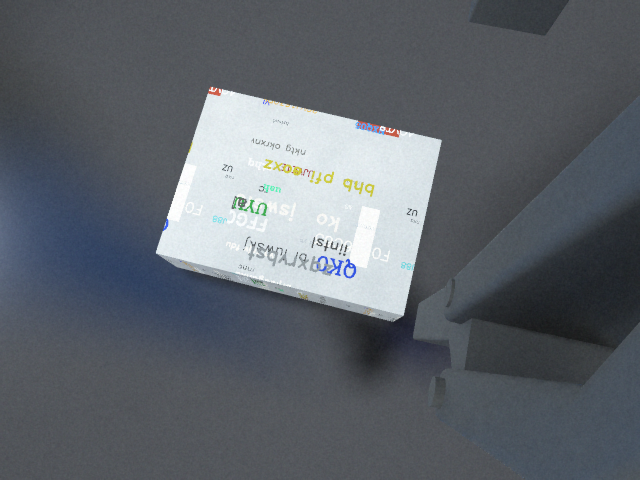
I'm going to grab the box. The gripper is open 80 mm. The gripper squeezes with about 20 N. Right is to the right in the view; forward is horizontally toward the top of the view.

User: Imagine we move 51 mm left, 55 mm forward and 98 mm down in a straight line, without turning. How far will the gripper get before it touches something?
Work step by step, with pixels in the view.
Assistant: Path of the gripper's tip: (486, 161) to (305, 126)
Height above the table: 98 mm to 0 mm
After 86 mm, a finger hits the box at (347, 235).
Answer: About 86 mm
